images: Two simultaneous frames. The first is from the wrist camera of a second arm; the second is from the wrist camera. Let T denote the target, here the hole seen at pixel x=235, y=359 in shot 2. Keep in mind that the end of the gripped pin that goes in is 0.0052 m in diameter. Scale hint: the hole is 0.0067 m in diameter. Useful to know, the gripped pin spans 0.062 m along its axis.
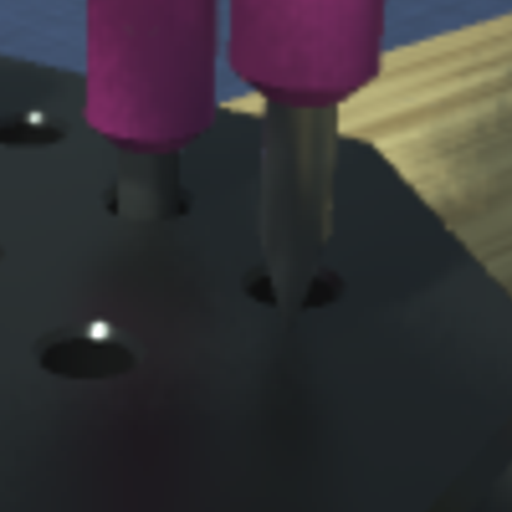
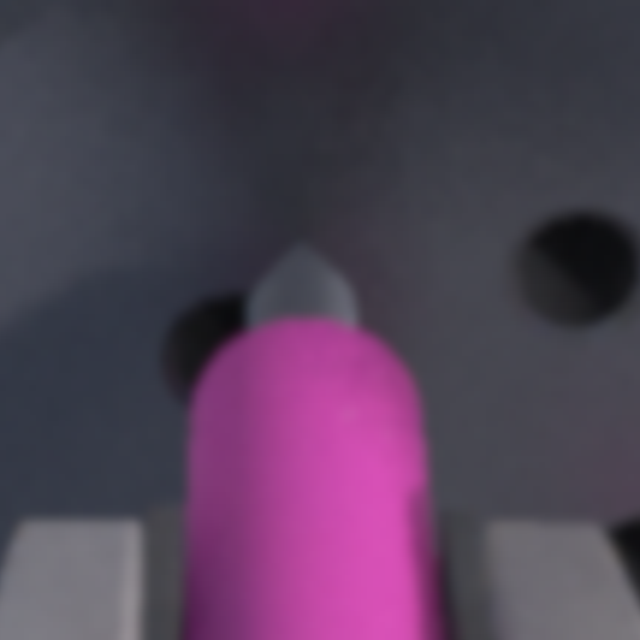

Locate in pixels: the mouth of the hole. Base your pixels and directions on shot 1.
(292, 284)
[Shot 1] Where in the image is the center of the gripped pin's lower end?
(288, 327)
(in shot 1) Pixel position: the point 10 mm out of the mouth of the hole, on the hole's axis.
(298, 163)
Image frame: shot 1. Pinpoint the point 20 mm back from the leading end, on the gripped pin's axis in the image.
(303, 70)
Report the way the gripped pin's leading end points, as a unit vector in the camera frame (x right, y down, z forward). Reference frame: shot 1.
[-0.04, 0.96, 0.28]
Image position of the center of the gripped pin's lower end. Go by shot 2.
(301, 248)
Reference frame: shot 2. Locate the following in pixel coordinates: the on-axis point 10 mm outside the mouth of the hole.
(237, 444)
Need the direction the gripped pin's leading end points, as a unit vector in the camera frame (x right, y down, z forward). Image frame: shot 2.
[0.02, -0.44, 0.90]
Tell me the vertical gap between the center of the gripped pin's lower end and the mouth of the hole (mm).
0.2 mm
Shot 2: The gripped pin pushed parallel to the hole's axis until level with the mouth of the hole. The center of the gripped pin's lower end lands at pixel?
(300, 247)
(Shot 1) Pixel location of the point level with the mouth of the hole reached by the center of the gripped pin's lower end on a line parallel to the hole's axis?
(287, 329)
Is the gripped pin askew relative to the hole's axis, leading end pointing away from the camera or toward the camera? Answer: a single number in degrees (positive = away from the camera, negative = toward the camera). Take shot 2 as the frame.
0
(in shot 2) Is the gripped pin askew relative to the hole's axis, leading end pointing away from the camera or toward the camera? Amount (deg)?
0°
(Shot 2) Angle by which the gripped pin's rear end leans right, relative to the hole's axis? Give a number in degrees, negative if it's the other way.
-1
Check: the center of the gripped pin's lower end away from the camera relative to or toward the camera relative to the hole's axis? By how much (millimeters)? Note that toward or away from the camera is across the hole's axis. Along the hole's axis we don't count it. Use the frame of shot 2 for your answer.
toward, 6.4 mm
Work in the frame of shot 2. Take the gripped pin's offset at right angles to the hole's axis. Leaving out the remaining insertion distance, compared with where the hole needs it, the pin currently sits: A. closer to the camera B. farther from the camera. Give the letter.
A
